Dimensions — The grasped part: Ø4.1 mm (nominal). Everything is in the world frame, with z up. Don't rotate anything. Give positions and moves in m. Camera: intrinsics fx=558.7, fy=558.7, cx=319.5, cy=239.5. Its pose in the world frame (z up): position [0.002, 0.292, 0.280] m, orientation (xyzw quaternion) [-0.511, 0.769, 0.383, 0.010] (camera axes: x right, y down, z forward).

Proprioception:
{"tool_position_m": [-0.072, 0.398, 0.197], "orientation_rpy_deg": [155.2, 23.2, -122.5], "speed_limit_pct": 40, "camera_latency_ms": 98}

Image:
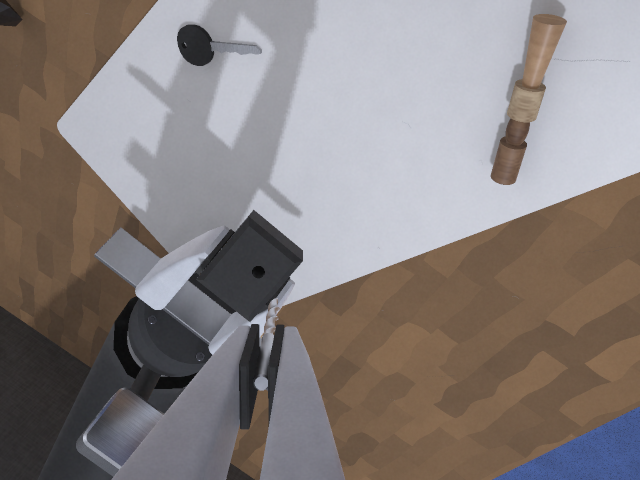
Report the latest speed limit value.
40%

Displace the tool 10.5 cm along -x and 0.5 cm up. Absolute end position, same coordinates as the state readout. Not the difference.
[-0.177, 0.398, 0.202]
